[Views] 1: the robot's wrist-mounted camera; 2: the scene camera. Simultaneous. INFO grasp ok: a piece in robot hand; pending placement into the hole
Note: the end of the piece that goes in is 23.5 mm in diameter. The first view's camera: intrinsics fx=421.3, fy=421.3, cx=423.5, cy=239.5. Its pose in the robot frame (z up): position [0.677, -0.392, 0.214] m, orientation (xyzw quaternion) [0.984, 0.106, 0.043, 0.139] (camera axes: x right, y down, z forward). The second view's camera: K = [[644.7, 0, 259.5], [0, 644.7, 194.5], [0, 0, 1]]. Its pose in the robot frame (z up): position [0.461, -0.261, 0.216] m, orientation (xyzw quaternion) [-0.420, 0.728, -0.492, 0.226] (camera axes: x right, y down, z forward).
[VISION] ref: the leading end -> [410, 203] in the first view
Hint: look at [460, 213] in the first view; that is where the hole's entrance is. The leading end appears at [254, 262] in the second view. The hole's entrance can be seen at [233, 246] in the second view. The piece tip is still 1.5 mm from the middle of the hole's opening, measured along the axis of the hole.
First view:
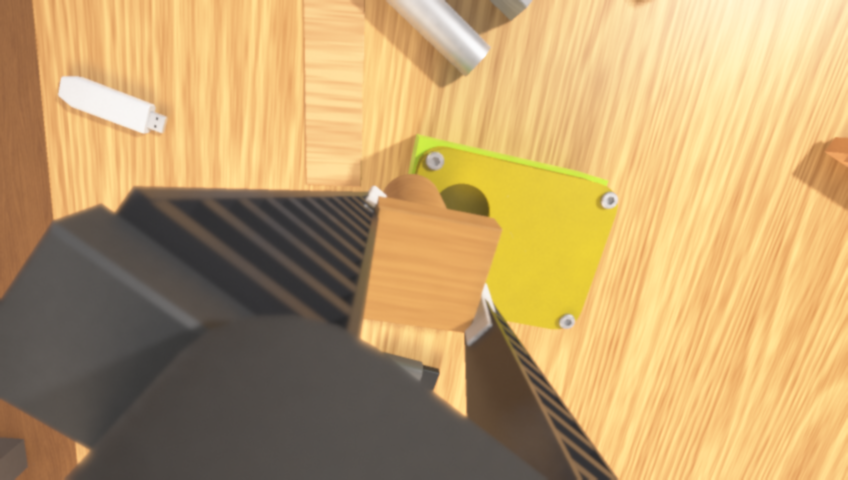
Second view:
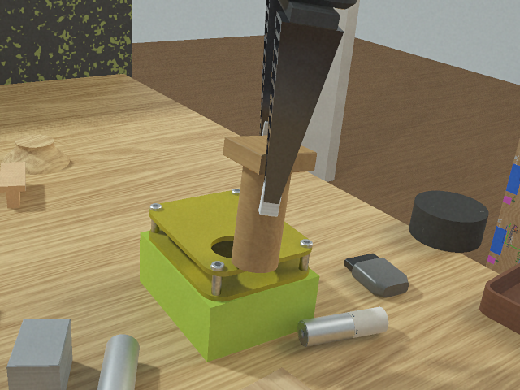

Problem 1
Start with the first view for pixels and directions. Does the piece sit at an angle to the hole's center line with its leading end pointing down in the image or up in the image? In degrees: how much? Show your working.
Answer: Leading end at [410, 203]
50 mm back along its center line: [423, 257]
If it were straight, that would be at [415, 239]
The difference has a component of 18.1 px down in the image
At about 3.43 px/mm, that's 18.1 / 3.43 = 5.3 mm
Its back end leans asin(5.3 / 50) = 6° that way, so its leading end points up in the image
=> 6° up
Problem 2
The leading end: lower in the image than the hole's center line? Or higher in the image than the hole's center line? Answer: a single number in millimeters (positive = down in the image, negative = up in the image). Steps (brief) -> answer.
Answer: Leading end at [410, 203], hole at [460, 213]
Gap along the axis ≈ 1.5 mm
Pushed straight in, it lands at [410, 202]
Its miss has a component of 11.1 px up in the image
Scale that way ≈ 2.48 px/mm
Offset = 11.1 / 2.48 = 4.5 mm
=> -4.5
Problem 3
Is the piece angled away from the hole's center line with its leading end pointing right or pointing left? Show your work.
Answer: Leading end at [410, 203]
50 mm back along its center line: [423, 257]
If it were straight, that would be at [415, 239]
The difference has a component of 7.9 px right
At about 3.59 px/mm, that's 7.9 / 3.59 = 2.2 mm
Its back end leans asin(2.2 / 50) = 3° that way, so its leading end points left
=> left
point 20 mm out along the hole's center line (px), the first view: [468, 225]
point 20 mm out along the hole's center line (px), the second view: [235, 212]
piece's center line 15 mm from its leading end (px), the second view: [258, 234]
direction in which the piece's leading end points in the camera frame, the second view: [-0.13, 0.94, 0.31]
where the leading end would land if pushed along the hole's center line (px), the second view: [254, 265]
